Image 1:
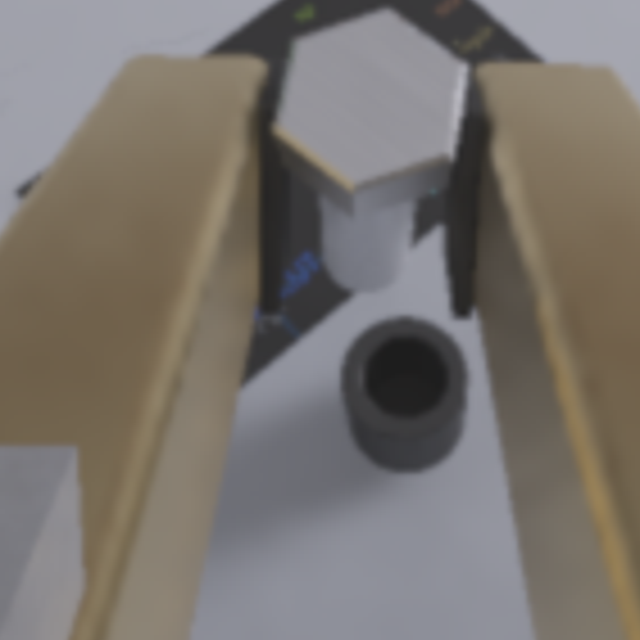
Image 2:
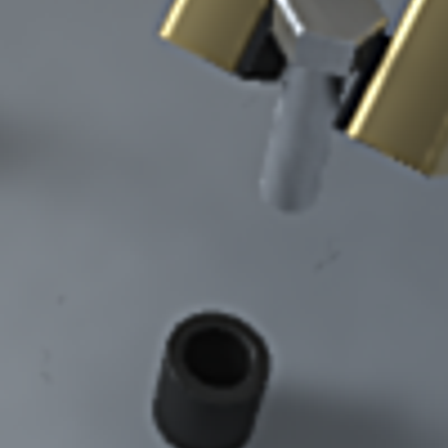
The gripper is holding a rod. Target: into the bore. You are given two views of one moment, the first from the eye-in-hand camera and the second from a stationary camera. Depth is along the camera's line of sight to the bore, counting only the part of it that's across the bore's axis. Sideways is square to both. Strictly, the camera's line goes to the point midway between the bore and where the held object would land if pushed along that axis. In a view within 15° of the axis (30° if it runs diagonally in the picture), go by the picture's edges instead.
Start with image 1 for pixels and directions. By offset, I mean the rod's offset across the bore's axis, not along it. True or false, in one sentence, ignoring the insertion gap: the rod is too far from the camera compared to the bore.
False, it is not too far from the camera.
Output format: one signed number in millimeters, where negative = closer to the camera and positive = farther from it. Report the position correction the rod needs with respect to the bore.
2.0
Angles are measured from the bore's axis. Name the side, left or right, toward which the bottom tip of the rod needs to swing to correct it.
right
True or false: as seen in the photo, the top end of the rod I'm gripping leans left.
False
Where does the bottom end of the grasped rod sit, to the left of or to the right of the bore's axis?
left
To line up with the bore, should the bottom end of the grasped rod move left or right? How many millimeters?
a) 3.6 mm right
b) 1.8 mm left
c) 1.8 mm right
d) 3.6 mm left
a
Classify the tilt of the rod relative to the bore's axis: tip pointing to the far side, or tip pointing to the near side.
far side
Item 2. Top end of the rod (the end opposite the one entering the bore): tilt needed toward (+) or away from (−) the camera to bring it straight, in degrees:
-6°
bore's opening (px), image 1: [404, 375]
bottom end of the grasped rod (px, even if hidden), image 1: [366, 255]
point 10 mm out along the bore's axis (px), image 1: [403, 352]
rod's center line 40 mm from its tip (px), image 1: [371, 107]
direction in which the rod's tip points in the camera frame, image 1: [0.00, 0.38, 0.93]
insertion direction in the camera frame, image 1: [0.05, 0.46, 0.88]
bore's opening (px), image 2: [218, 356]
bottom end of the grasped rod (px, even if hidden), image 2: [287, 196]
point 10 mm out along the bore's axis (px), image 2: [226, 325]
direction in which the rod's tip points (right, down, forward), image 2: [-0.02, 0.77, 0.64]
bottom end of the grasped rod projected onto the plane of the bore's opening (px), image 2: [242, 357]
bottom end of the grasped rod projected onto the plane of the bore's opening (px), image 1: [380, 391]
